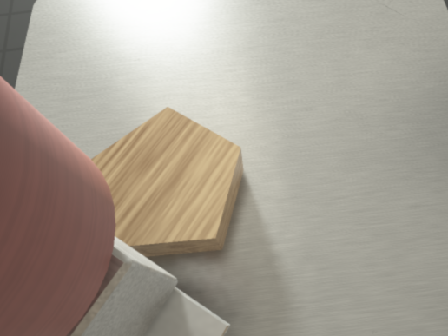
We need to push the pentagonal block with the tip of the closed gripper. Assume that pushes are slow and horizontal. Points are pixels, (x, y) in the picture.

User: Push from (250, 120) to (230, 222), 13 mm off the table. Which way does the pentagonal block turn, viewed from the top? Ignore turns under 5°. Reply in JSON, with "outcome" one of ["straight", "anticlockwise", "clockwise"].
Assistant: {"outcome": "clockwise"}
